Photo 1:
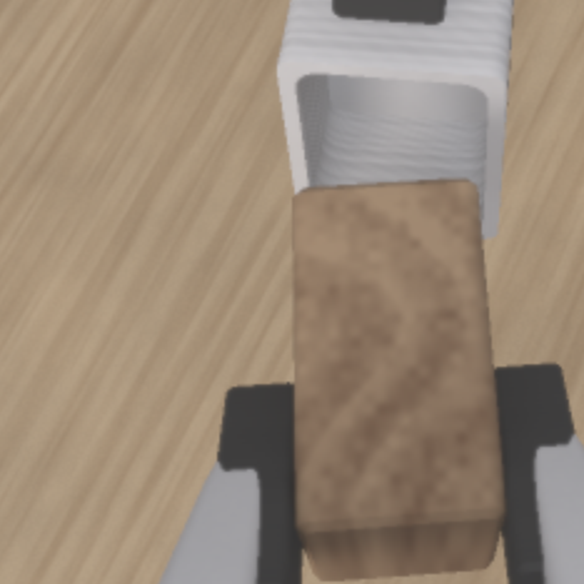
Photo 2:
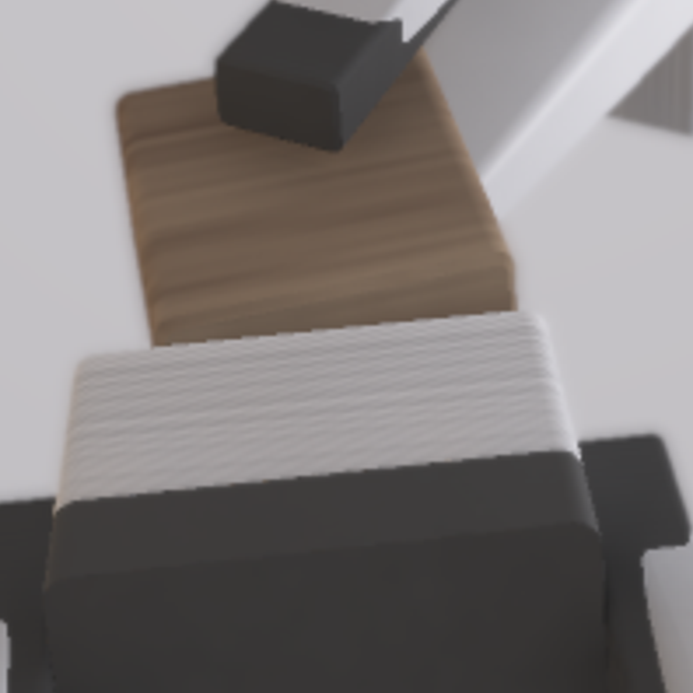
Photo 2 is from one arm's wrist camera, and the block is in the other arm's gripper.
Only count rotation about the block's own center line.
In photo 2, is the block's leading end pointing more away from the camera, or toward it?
Toward
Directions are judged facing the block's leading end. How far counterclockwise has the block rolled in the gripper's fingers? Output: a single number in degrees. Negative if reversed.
+1
